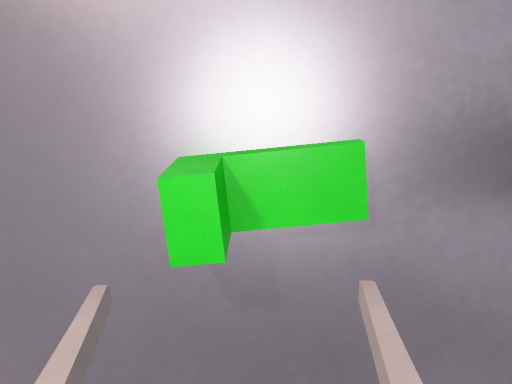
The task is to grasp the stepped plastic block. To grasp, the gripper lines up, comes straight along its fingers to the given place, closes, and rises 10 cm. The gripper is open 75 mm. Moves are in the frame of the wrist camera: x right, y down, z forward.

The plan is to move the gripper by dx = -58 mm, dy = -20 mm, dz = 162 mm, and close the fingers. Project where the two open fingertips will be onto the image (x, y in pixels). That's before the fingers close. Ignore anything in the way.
(97, 207) and (214, 205)

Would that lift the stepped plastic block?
No

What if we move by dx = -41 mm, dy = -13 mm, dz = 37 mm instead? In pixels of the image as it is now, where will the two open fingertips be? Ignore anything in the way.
(31, 239) and (229, 235)

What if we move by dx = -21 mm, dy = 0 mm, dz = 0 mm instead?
(40, 292) and (287, 288)
